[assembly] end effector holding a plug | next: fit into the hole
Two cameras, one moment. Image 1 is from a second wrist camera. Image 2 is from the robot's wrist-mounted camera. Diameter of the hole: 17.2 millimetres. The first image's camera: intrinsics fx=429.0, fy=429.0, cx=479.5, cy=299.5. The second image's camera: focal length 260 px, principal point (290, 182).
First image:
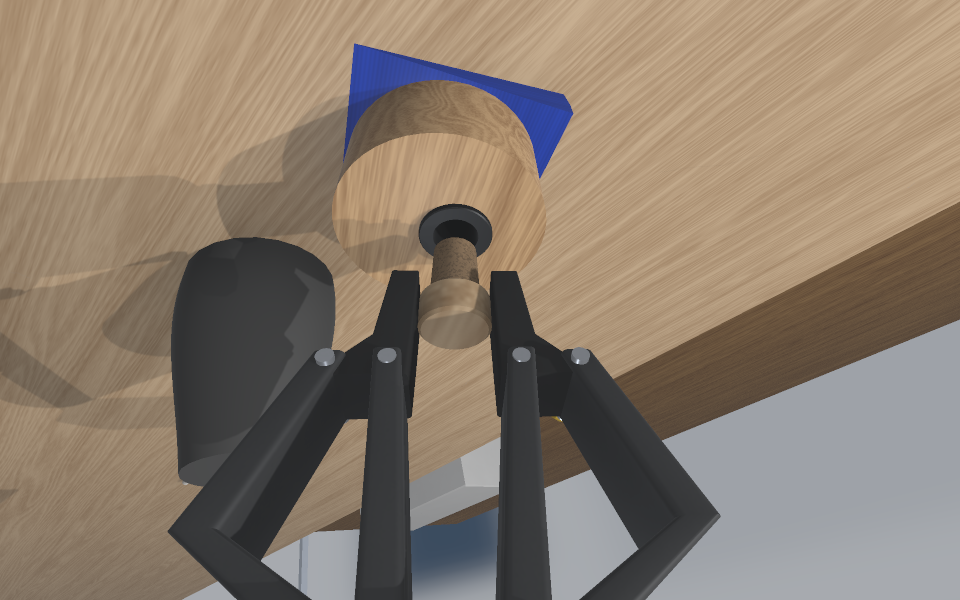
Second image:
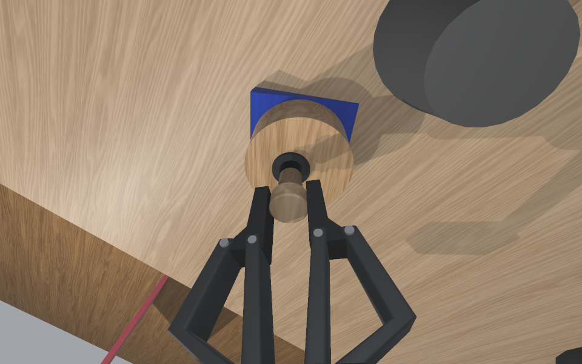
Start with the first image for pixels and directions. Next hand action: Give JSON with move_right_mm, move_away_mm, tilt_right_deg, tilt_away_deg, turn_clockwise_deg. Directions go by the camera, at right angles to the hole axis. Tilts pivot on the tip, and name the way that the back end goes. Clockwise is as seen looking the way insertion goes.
{"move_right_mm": 0.2, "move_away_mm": -0.1, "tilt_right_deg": 0, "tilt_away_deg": 0, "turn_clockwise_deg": 0}
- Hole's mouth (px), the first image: (455, 237)
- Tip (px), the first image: (455, 253)
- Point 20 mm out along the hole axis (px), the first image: (455, 276)
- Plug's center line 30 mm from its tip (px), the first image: (454, 319)
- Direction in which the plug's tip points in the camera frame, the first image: [-0.03, -0.78, 0.63]
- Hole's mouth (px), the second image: (290, 170)
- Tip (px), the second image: (290, 177)
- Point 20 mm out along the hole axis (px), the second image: (289, 187)
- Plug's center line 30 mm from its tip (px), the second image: (289, 205)
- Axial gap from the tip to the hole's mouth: 8.3 mm
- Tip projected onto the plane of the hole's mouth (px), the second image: (291, 170)
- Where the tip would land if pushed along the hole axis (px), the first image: (455, 237)
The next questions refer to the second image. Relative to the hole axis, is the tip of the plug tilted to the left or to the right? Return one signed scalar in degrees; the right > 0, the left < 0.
0.0
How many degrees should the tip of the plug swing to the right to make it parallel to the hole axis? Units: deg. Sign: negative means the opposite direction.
0.0
